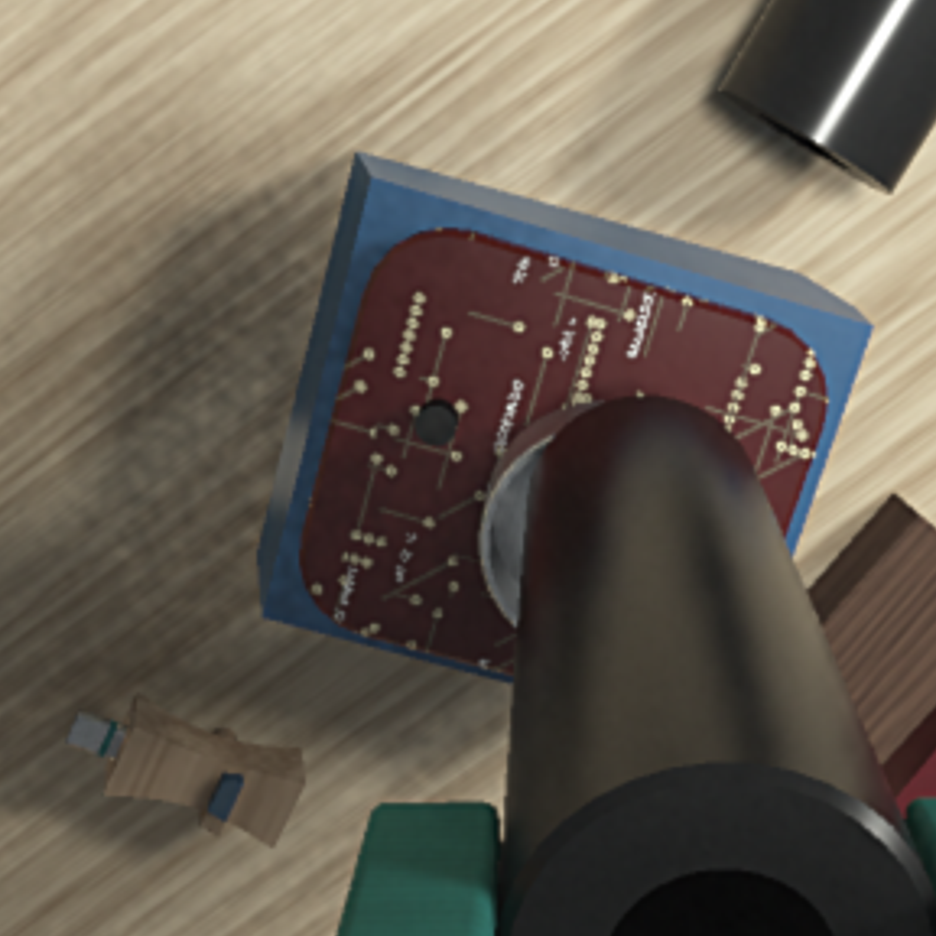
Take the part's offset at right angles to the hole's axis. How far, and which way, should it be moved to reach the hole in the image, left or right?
6 mm left
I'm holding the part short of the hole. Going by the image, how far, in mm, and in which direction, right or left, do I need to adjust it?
6 mm, left
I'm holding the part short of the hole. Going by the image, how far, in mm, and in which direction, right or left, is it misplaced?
6 mm, right
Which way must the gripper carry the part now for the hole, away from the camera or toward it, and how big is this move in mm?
Away from the camera, 6 mm.
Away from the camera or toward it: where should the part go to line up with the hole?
Away from it
